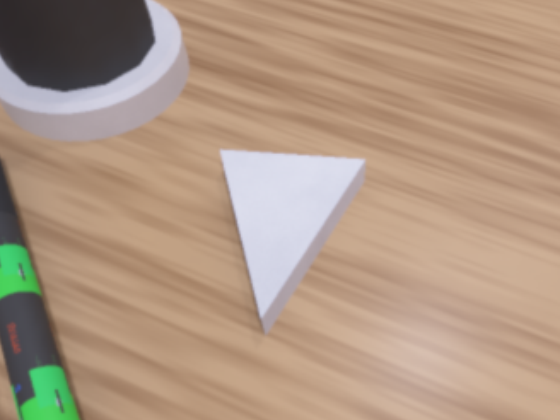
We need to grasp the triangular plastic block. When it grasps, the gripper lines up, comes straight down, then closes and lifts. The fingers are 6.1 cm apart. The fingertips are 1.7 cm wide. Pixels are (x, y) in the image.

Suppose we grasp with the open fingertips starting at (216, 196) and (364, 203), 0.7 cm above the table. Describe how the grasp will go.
It's held firmly, and lifts cleanly.
